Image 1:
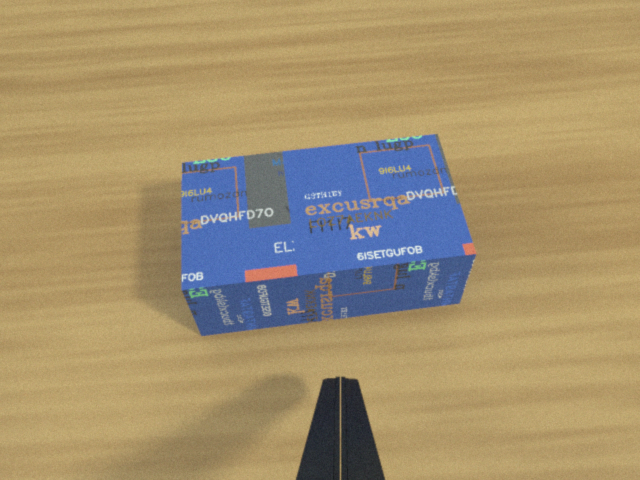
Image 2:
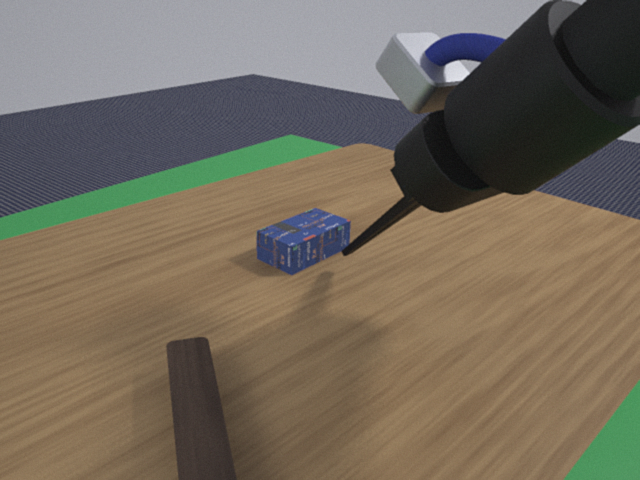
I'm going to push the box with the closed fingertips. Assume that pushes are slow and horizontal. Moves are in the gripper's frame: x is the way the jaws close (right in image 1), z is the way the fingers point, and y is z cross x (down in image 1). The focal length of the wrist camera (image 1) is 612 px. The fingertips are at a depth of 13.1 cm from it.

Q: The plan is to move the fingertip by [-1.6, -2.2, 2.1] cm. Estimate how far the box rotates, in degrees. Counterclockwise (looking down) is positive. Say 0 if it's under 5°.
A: -14

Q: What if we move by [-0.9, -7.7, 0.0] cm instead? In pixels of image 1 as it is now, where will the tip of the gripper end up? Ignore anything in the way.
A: [292, 8]

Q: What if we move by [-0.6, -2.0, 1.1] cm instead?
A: [315, 284]

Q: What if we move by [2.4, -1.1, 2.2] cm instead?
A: [439, 307]
